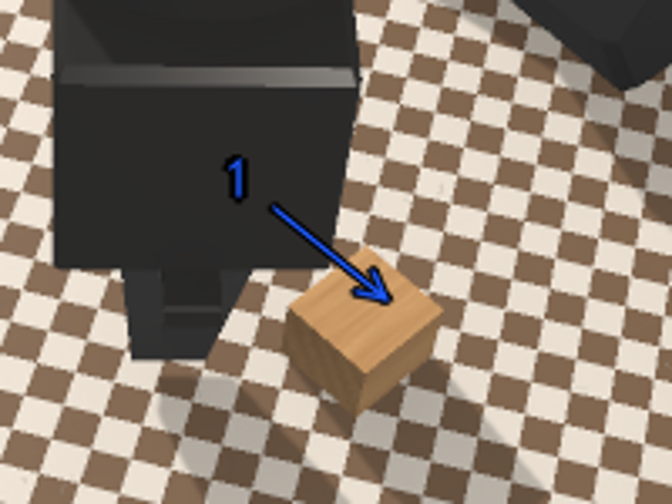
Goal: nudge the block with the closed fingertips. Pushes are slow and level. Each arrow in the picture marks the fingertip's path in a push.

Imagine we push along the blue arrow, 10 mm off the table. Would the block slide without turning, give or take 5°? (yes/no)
no
